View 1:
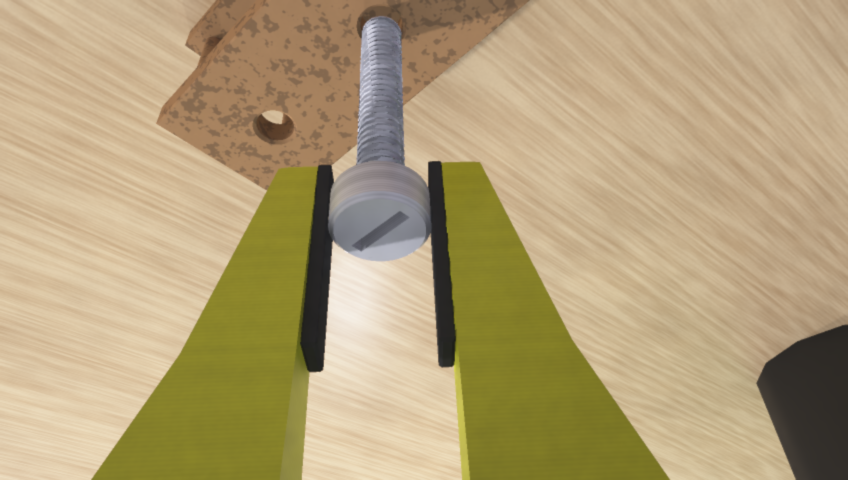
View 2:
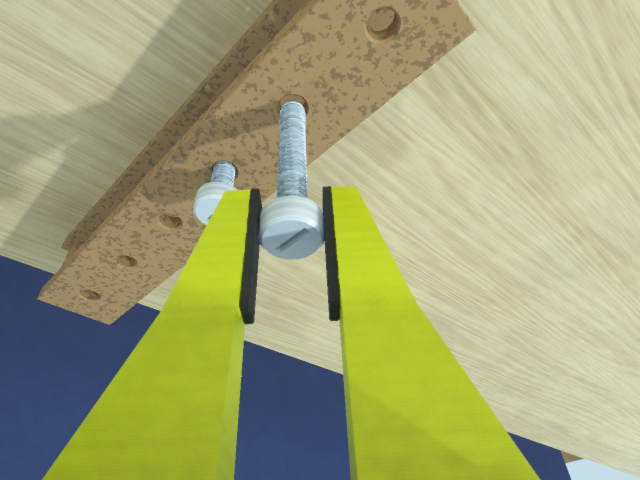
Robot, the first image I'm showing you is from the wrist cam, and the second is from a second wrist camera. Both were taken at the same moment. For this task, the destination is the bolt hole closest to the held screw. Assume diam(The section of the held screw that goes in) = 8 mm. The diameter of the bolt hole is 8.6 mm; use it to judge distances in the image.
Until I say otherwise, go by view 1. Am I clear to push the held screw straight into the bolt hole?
Yes. It's lined up and straight, so slide it straight in.
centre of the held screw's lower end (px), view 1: [381, 32]
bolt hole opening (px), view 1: [381, 27]
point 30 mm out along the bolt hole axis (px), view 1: [380, 120]
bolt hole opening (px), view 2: [292, 108]
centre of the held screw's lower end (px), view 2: [292, 111]
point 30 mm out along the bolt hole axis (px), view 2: [292, 169]
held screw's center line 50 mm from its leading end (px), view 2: [291, 228]
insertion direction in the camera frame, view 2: [-0.04, -0.75, 0.66]
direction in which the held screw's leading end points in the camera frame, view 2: [-0.04, -0.75, 0.66]
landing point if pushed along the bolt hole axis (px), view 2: [292, 108]
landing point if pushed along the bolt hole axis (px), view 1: [381, 27]
